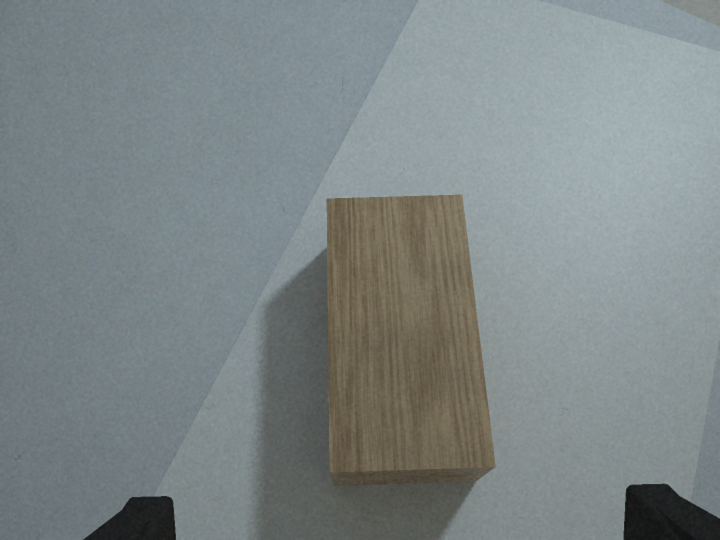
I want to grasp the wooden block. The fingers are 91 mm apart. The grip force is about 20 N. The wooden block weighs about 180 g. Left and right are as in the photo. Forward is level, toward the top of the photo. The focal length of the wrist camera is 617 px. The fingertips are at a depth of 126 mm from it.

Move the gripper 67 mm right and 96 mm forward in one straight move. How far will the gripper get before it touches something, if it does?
All the way
